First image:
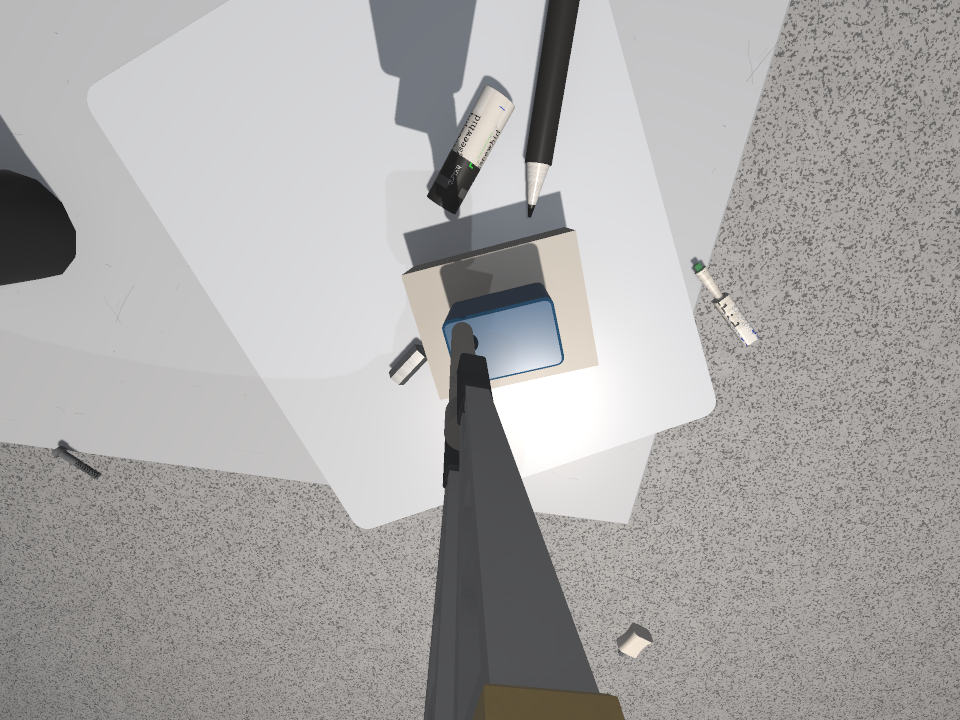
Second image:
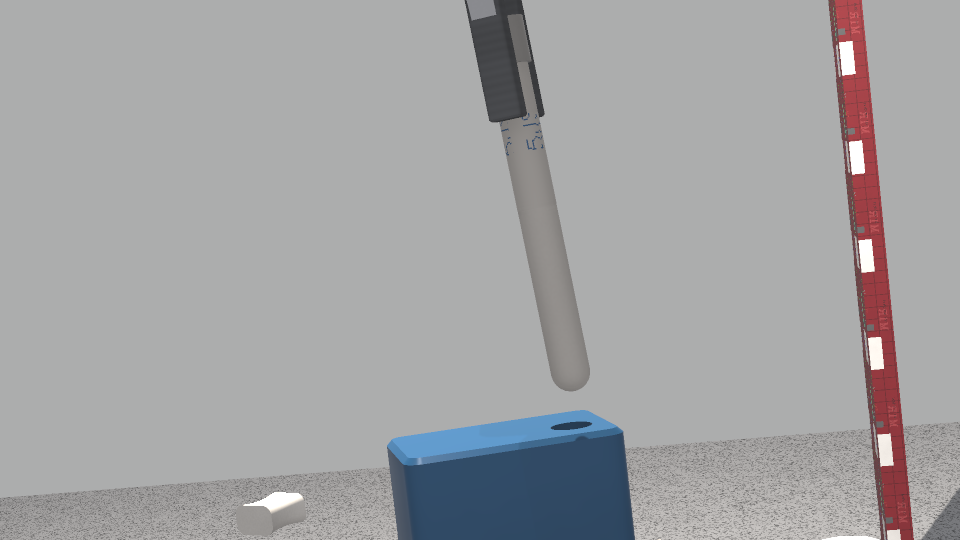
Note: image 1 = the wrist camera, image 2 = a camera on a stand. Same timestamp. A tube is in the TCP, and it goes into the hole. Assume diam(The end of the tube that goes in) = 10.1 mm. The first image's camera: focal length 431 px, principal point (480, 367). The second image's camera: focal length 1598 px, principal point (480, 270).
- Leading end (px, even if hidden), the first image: (462, 329)
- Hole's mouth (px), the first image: (467, 343)
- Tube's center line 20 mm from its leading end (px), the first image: (462, 343)
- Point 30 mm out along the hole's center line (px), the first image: (463, 362)
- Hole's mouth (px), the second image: (571, 425)
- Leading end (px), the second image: (574, 390)
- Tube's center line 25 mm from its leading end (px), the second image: (554, 295)
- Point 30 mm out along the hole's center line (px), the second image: (558, 312)
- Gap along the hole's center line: 11 mm
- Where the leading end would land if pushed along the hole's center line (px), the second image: (579, 432)
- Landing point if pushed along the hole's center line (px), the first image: (463, 323)
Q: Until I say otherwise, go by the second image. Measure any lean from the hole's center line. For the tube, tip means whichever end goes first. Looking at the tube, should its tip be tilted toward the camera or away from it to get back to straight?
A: away
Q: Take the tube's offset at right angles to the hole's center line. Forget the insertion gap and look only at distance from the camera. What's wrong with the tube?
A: Too close to the camera.
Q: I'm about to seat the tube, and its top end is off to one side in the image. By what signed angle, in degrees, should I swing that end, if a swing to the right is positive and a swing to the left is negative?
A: 5.1°
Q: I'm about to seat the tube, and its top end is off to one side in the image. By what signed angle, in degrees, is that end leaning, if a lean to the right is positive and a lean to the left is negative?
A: -5.1°
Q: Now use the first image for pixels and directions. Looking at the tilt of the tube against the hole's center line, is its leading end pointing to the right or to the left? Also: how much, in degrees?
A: 5.4 deg left
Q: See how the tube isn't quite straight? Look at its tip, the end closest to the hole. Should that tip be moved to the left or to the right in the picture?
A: Right
